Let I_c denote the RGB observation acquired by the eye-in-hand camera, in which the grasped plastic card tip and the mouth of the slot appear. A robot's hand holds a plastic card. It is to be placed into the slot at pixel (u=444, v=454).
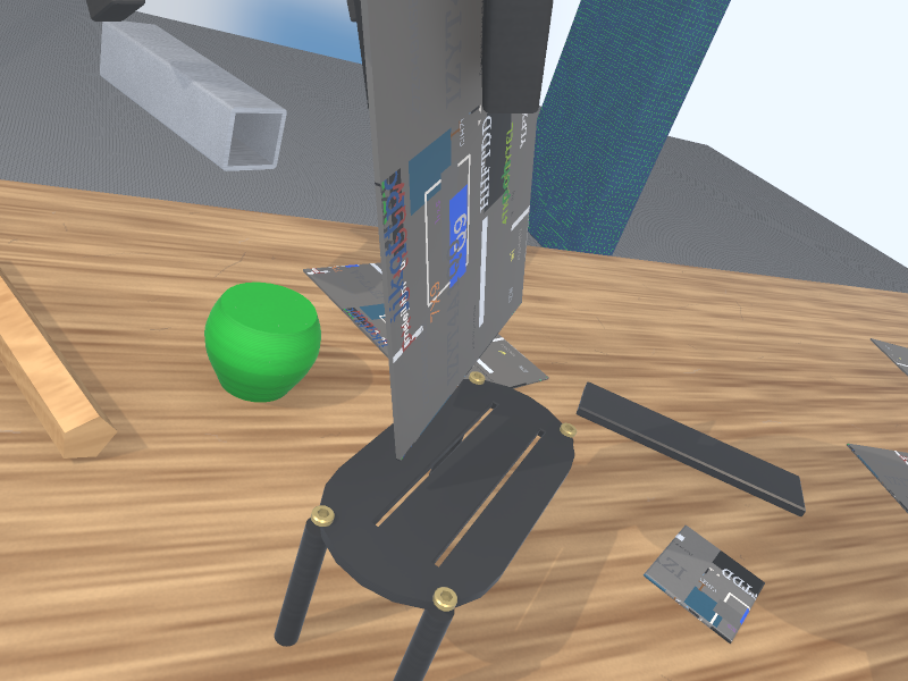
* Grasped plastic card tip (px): [466, 372]
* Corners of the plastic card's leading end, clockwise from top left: [515, 305], [519, 306], [404, 456], [400, 455]
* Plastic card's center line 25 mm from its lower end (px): [468, 276]
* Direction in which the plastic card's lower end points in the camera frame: [0.00, 0.75, 0.66]
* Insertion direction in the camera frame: [-0.30, 0.82, 0.49]
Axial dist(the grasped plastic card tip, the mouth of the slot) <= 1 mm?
No
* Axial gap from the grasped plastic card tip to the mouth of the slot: 17 mm
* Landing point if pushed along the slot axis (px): [442, 434]
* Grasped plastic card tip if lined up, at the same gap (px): [469, 391]
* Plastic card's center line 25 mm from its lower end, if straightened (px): [506, 269]
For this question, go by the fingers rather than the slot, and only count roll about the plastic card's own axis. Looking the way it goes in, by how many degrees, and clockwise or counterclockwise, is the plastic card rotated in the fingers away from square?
It's rotated 29° clockwise away from square.
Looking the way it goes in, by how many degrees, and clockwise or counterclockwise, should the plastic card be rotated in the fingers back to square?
It should be rotated 29° counterclockwise back to square.
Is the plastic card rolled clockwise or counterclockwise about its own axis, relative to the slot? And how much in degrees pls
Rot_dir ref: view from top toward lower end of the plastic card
1° counterclockwise
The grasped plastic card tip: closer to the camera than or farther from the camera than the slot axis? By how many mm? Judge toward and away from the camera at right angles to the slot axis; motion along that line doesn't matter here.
6 mm farther
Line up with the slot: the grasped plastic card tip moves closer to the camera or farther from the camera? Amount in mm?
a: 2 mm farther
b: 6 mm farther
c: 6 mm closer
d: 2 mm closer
c
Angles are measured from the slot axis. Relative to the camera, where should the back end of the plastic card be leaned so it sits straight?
Away from the camera
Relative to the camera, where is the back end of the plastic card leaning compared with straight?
Toward the camera
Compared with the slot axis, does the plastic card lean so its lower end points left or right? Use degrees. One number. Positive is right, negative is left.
14
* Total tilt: 20°
